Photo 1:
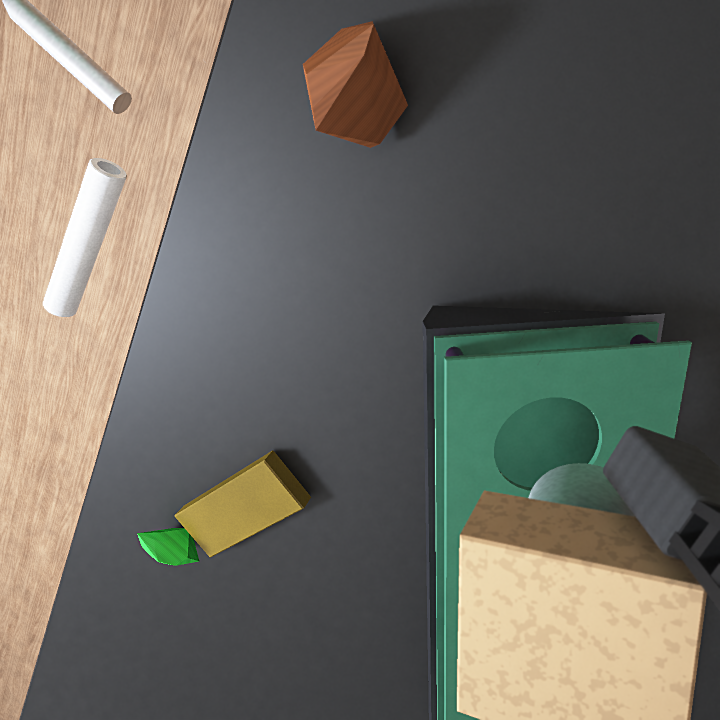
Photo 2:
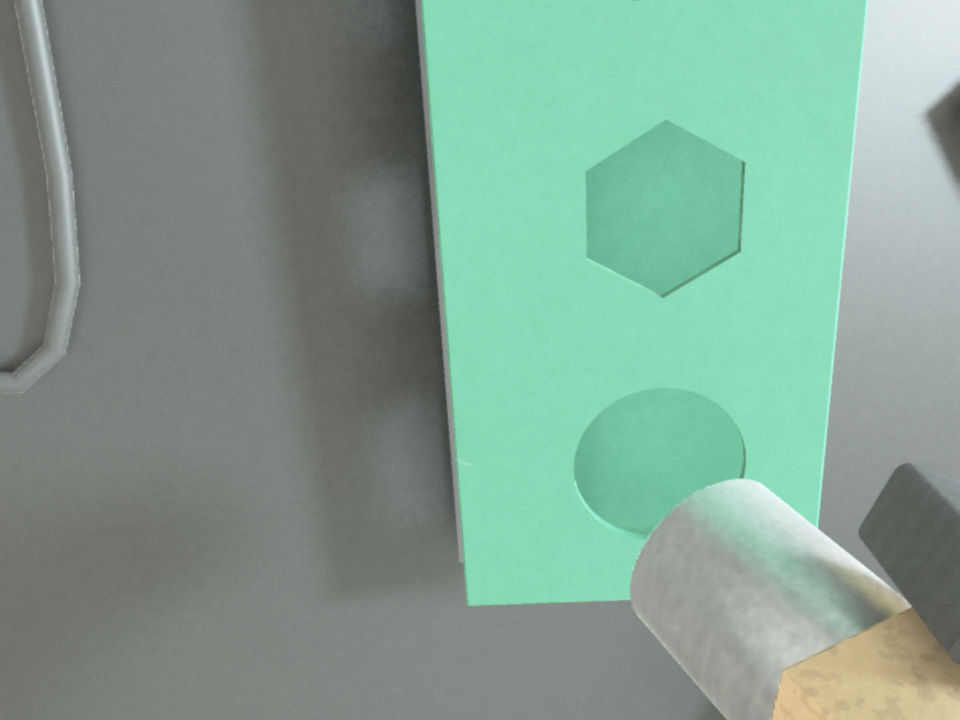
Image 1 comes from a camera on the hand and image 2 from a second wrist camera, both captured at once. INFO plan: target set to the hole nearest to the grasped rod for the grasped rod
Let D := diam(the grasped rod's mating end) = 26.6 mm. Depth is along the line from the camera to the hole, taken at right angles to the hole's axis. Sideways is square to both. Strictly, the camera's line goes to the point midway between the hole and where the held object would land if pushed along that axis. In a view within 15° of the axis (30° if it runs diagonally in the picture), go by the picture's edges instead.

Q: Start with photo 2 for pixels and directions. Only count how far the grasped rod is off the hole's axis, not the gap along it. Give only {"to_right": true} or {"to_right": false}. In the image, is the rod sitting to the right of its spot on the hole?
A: {"to_right": true}
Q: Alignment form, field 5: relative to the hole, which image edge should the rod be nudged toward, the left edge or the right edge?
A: Left edge
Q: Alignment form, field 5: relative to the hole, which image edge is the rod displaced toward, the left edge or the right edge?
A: Right edge
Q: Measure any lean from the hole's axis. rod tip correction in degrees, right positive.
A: 22
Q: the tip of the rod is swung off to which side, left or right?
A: left
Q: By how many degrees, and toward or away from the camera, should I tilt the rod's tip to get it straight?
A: 19 degrees, away from the camera.
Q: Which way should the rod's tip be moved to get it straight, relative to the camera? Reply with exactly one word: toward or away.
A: away
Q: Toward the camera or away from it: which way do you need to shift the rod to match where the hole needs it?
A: Away
